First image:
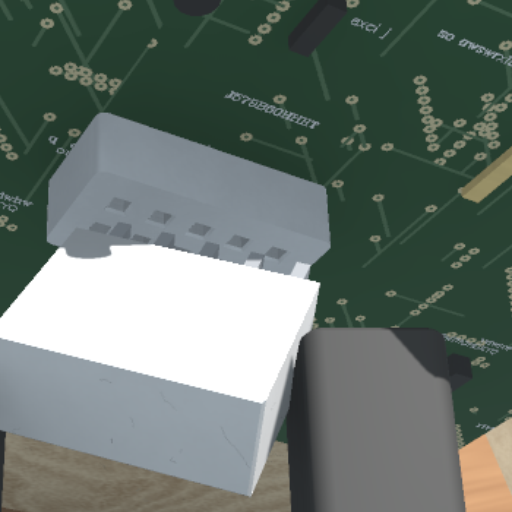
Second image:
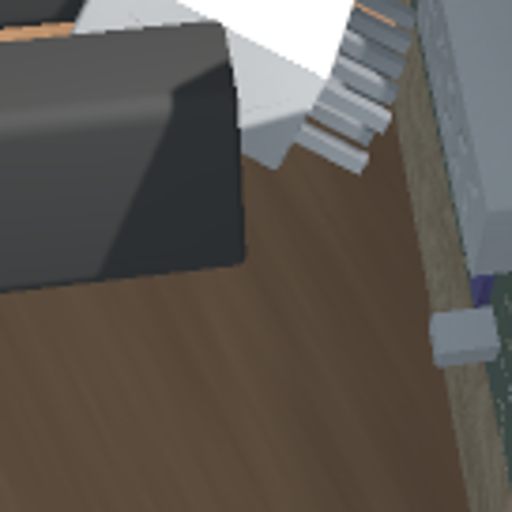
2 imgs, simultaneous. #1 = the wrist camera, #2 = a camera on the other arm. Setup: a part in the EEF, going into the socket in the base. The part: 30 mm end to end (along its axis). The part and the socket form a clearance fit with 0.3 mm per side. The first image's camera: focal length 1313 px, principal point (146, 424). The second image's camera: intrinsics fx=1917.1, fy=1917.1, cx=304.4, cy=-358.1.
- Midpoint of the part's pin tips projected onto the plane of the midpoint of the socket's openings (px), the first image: (208, 222)
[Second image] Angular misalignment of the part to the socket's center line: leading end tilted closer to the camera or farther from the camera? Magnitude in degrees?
1 degree closer
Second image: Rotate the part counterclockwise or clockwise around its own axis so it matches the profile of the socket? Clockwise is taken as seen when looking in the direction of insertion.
Clockwise
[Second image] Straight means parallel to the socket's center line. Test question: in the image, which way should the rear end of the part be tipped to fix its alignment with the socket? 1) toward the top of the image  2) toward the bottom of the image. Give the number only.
2
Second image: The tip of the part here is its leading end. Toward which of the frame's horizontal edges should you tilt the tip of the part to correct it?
Toward the top edge
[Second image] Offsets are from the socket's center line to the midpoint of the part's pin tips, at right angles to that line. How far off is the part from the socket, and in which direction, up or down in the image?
2 mm up
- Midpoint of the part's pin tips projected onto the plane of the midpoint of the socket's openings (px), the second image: (453, 82)
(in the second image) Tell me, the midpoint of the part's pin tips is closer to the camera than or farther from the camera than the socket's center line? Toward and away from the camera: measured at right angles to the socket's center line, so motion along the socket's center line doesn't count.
Closer
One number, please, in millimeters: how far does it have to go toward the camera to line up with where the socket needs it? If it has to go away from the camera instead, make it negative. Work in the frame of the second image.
-4 mm
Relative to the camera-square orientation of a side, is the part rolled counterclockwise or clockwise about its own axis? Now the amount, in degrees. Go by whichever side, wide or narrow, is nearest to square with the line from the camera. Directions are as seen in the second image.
30 degrees clockwise
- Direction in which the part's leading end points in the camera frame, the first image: [0.31, -0.54, 0.78]
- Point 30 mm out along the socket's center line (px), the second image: (151, 138)
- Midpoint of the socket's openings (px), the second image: (449, 105)
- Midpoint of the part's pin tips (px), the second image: (390, 89)
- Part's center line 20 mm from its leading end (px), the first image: (153, 361)
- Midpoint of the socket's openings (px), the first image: (189, 243)
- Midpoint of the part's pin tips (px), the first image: (209, 269)
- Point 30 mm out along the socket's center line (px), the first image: (193, 479)
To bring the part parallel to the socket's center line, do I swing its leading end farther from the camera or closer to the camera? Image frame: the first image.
Closer
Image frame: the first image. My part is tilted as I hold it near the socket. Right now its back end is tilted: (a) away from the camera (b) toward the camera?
b
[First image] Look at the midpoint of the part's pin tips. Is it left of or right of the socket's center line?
Right
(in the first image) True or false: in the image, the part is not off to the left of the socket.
True
